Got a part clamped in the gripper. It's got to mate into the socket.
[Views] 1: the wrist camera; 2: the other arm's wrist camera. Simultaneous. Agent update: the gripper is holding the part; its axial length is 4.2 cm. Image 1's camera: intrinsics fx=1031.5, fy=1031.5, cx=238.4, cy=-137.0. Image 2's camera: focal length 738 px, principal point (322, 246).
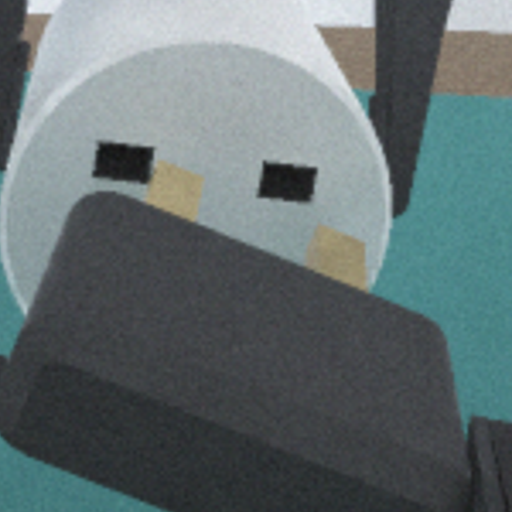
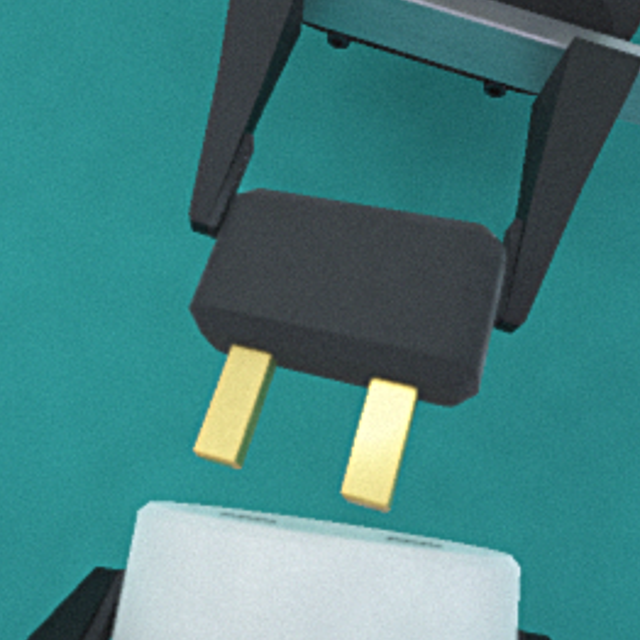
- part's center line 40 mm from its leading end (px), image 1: (230, 462)
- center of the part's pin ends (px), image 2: (288, 482)
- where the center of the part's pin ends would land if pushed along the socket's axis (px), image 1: (251, 192)

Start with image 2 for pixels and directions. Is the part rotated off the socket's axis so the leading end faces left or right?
left

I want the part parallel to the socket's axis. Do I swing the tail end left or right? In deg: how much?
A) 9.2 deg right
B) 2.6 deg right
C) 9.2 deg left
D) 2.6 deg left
C
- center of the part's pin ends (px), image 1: (256, 210)
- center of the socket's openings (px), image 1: (206, 172)
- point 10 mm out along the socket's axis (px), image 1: (212, 209)

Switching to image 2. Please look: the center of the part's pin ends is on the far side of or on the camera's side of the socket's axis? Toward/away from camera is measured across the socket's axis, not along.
far side

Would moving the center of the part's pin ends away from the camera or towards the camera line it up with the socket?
towards

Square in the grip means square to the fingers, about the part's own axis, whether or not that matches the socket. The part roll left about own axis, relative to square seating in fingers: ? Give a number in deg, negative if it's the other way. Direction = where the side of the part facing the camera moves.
17.2

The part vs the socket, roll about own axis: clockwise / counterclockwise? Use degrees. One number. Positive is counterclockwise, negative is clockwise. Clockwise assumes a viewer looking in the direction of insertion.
-12.0
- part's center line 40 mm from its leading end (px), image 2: (365, 234)
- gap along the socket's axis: 5.1 mm
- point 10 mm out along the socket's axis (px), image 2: (339, 452)
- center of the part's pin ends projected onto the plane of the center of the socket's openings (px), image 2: (282, 522)
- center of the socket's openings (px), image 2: (329, 529)

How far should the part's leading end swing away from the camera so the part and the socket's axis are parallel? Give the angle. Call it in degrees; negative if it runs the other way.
6.8

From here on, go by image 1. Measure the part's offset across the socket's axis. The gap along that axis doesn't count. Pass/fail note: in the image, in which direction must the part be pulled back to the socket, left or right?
Left

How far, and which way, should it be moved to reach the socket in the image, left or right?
5.3 mm left
